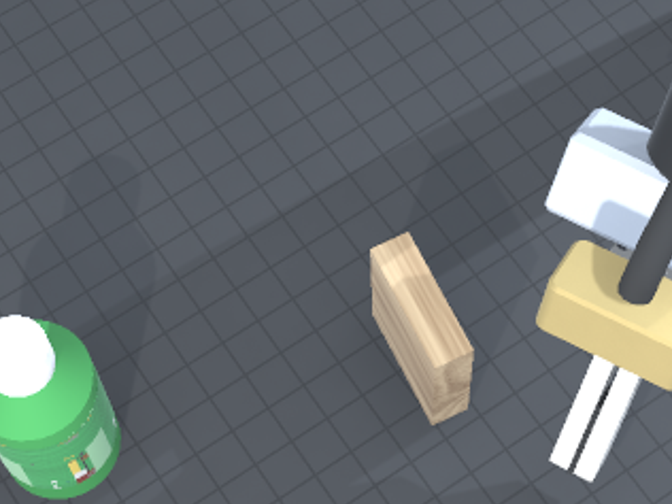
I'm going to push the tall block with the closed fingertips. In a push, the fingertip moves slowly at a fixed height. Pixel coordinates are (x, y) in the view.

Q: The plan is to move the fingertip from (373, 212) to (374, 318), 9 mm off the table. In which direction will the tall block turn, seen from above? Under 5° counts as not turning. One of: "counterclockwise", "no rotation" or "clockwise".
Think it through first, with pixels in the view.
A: In the view, it goes mostly down.
The center of mass is at (420, 331). Projected to the push's height, it's at (419, 353).
The push's line passes left of the center of mass.
Pushing down, left of the center of mass, turns it counterclockwise.
Answer: counterclockwise
